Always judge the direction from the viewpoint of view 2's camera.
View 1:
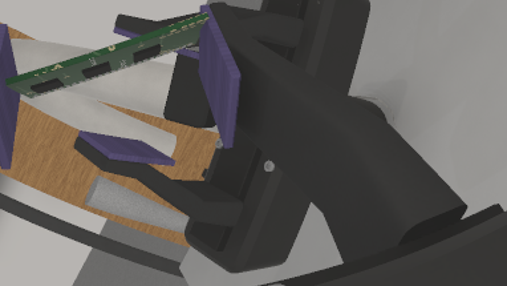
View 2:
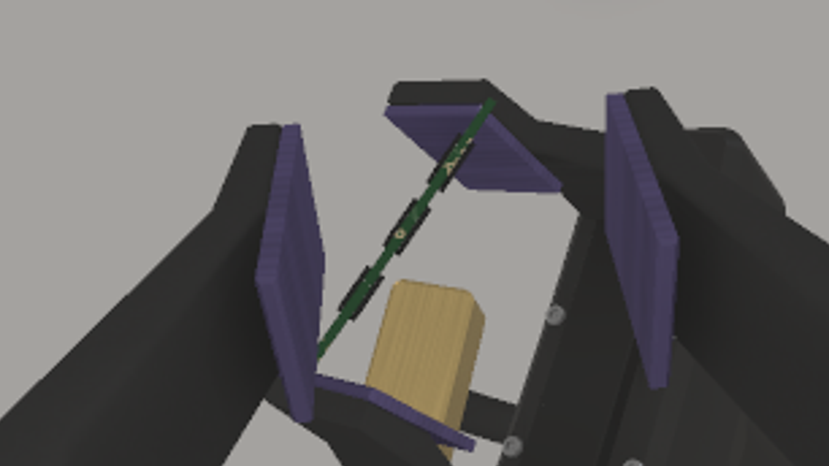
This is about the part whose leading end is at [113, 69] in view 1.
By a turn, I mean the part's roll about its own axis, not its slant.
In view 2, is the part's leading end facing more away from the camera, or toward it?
toward
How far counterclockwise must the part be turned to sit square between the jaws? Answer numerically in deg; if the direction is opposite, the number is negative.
+13
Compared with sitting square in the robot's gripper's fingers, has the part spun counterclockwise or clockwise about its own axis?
clockwise
